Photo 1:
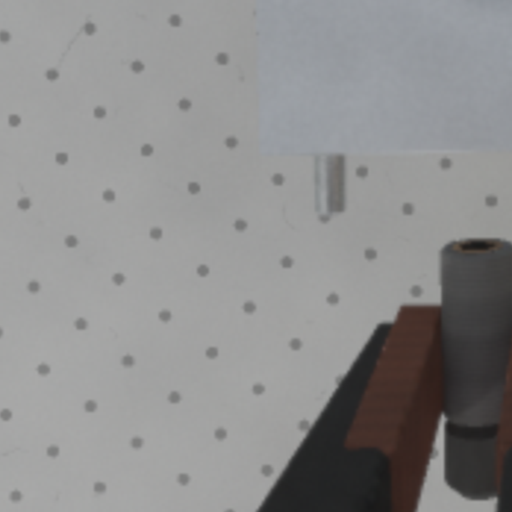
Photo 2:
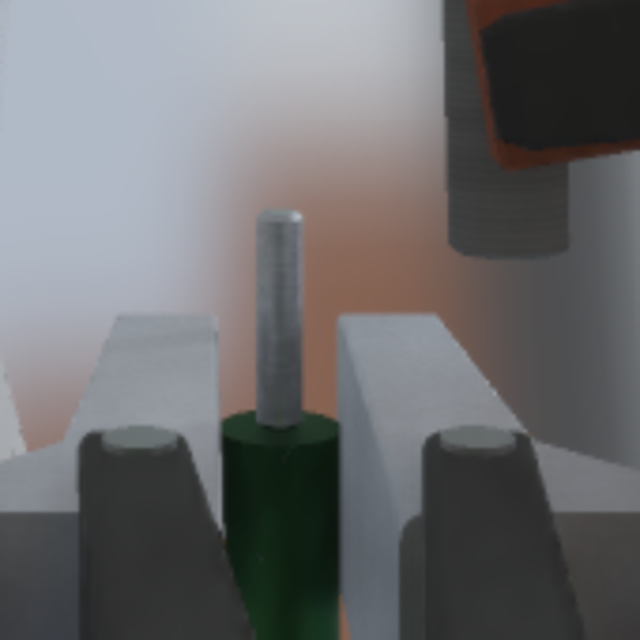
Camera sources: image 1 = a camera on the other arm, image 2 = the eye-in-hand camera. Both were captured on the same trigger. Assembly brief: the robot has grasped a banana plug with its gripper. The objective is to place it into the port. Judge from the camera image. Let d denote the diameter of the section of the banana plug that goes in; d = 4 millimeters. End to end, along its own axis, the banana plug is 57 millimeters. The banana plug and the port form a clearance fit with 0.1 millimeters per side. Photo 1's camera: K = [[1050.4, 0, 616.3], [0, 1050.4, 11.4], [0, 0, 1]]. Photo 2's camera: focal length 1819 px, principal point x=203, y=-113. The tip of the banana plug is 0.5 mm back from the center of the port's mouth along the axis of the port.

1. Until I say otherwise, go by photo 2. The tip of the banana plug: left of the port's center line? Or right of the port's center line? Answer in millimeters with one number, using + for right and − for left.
-17.6

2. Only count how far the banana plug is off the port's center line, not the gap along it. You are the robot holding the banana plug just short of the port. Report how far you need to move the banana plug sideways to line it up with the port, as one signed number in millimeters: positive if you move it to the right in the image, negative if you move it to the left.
+17.6 mm
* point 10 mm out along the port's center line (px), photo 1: x=476, y=159
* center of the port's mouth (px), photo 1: x=477, y=246
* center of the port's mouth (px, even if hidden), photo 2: x=508, y=249
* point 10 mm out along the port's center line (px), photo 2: x=512, y=388
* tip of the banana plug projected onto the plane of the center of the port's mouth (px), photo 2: x=279, y=205

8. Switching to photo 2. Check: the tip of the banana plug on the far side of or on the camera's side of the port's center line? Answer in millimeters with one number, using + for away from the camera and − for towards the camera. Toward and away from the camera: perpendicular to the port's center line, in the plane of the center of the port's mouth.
19.3

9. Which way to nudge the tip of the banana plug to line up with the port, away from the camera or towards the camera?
towards
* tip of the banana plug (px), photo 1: x=330, y=214
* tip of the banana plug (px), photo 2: x=279, y=211

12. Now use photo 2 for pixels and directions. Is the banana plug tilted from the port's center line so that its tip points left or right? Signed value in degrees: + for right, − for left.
1

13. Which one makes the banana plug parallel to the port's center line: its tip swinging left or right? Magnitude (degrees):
left, 1°
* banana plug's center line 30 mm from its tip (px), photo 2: x=279, y=570
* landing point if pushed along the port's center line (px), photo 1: x=330, y=218
